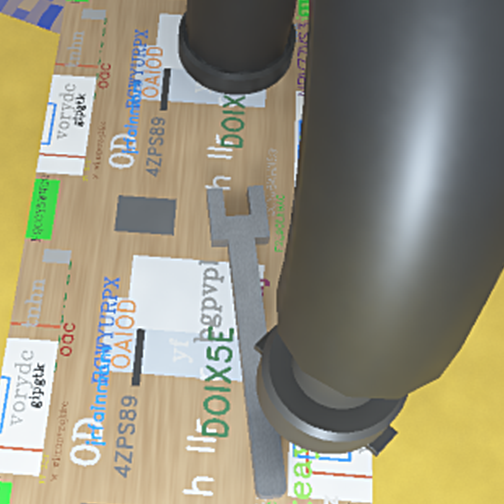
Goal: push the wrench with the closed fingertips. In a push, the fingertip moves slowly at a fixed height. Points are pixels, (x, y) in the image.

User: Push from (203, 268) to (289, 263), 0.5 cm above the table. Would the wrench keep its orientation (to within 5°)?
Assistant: No
